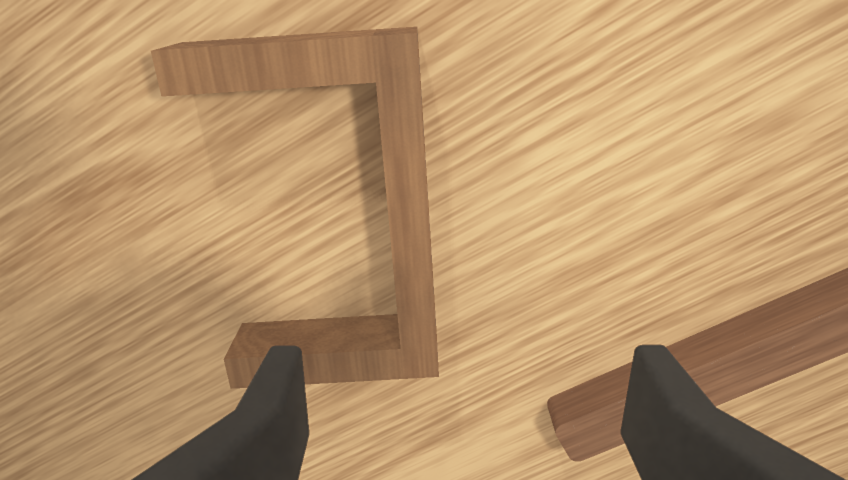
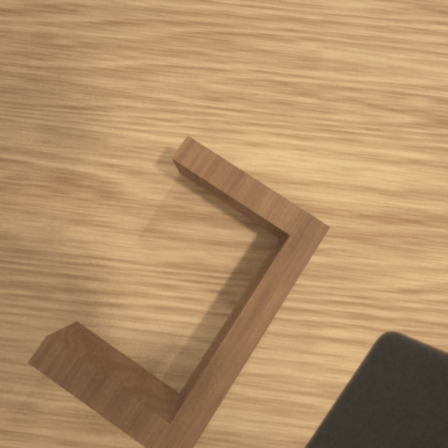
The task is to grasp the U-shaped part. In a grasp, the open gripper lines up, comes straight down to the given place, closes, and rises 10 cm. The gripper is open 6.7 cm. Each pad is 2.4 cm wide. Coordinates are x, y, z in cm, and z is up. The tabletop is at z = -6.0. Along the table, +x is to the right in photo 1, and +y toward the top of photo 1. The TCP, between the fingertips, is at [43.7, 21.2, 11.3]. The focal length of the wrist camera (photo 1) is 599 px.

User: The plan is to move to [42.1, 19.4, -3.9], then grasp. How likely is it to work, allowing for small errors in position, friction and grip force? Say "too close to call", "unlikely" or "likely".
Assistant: likely
